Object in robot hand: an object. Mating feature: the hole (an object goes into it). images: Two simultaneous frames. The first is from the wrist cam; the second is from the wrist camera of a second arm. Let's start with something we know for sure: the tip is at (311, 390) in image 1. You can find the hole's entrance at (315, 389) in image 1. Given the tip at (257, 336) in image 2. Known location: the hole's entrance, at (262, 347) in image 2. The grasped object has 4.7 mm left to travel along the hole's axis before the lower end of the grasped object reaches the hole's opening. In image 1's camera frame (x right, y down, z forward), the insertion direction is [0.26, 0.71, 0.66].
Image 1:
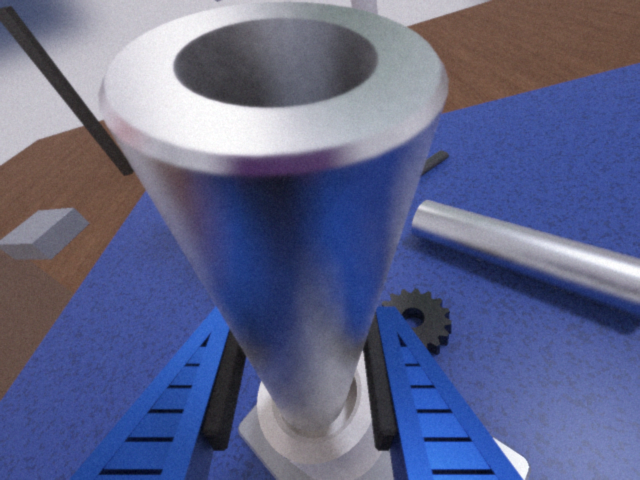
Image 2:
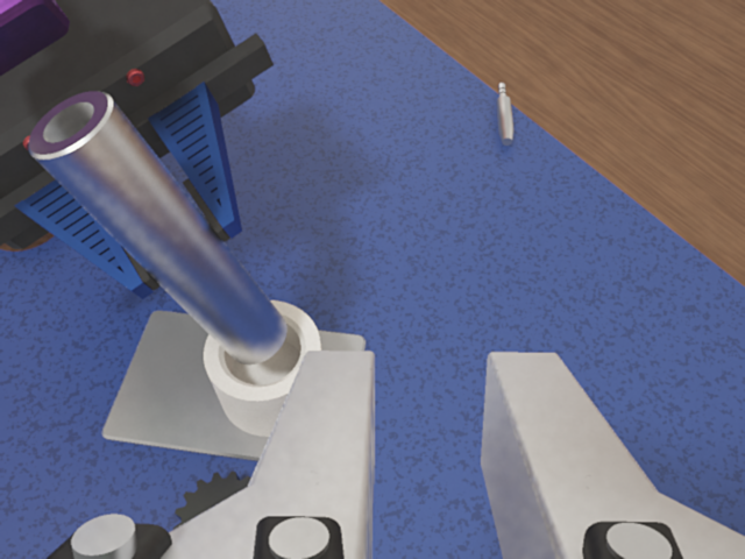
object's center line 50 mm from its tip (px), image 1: (304, 325)
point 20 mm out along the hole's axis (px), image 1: (295, 361)
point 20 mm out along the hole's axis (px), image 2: (252, 314)
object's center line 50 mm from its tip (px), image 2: (175, 243)
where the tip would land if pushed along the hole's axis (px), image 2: (259, 343)
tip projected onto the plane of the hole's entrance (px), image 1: (315, 395)
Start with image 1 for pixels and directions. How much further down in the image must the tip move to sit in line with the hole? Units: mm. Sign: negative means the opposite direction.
-2
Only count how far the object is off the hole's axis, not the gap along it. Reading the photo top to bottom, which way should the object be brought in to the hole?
Toward the top
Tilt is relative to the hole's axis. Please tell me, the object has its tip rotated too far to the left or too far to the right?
Too far to the left.
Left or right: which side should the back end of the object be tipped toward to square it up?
Left
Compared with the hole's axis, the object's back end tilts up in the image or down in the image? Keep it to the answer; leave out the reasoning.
down
